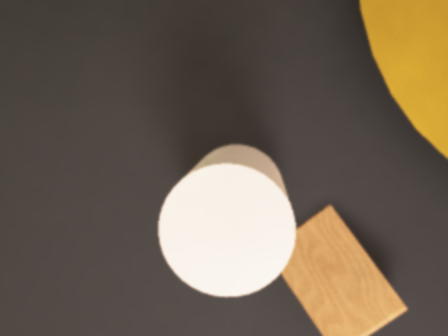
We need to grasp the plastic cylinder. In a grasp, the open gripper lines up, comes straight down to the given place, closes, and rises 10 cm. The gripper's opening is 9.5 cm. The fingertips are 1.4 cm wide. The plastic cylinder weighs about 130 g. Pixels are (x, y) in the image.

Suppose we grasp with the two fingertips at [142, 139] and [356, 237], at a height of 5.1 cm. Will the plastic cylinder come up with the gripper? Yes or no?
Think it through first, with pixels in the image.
Way in: clear.
The fingers overlap it by 3.2 cm from their tips.
Width at the pads: 4.5 cm
Once gripped, the pads press on it about 15° from head-on.
Weight: about 130 g
Center of mass: [232, 208], 1.2 cm horizontally from the middle of where it's gripped
The pads can hold that.
Answer: Yes
